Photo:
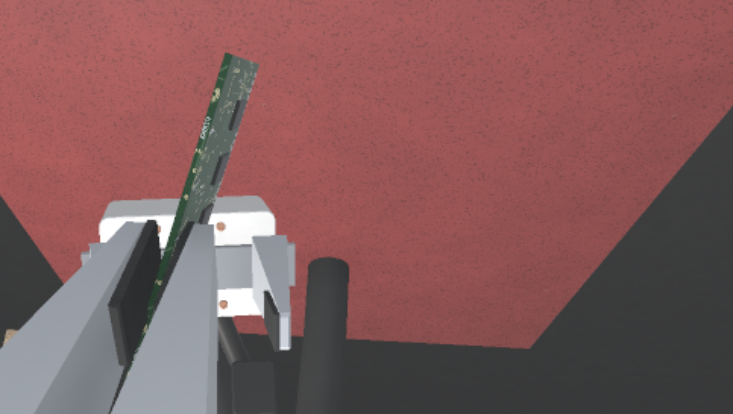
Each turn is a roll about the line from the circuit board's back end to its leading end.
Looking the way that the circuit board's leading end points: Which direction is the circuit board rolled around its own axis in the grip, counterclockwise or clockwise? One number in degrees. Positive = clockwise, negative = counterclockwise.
18
